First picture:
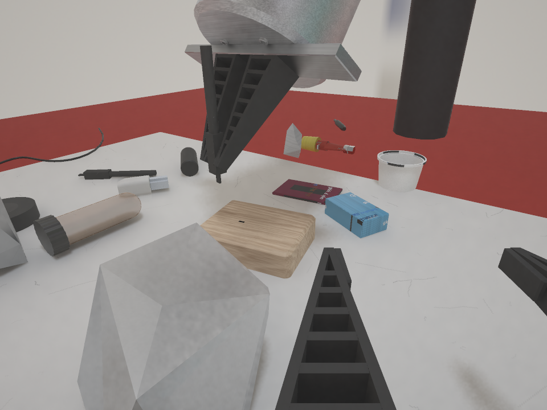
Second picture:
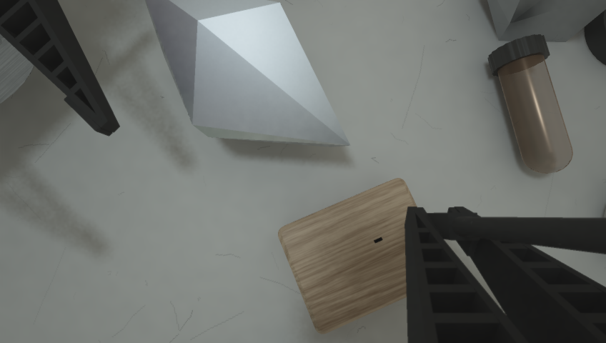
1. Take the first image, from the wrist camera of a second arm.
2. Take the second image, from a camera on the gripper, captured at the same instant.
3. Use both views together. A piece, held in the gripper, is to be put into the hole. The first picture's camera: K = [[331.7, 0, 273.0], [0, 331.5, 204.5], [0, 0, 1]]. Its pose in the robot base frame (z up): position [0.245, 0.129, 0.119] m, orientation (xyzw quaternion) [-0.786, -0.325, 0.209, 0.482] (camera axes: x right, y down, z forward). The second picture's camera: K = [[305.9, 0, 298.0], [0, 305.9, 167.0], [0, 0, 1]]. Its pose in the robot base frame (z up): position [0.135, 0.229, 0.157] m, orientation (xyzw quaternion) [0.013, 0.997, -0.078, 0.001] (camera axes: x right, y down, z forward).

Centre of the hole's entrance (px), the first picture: (241,221)
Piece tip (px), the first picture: (218,182)
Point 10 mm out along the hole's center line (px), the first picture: (240,207)
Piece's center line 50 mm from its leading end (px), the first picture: (210,95)
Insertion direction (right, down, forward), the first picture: [0.02, 0.89, 0.45]
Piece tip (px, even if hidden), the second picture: (420,223)
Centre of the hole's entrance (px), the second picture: (378,240)
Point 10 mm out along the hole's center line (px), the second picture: (384,242)
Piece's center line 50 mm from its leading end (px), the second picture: (514,229)
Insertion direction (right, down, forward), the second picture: [0.00, 0.15, 0.99]
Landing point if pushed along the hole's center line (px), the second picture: (397,221)
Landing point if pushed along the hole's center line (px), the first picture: (222,221)
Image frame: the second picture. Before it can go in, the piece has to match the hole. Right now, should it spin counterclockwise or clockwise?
counterclockwise
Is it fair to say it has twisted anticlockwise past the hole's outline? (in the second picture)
No
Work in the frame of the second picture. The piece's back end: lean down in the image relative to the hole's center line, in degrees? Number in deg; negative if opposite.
0
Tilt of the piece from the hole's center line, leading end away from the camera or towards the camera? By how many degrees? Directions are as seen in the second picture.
0 degrees
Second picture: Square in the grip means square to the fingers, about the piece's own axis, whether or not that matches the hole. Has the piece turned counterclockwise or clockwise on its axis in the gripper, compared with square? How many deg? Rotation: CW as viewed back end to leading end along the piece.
Unclear from this view: somewhere between 17 degrees clockwise and 13 degrees counterclockwise. I'd look again from closer, or from another side.
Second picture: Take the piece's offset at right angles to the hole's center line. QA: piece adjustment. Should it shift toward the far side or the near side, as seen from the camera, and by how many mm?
Near side, 7 mm
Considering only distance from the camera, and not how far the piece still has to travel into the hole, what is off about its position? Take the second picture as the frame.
It is too far from the camera
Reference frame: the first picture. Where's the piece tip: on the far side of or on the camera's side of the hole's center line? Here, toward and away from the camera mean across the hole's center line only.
Far side
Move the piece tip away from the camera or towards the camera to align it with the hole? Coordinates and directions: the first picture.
Towards
